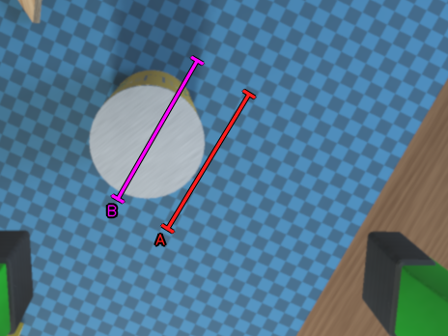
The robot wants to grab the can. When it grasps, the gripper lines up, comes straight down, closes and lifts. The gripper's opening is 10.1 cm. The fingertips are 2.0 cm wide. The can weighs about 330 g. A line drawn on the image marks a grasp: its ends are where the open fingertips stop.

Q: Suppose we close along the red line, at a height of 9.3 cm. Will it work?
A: No
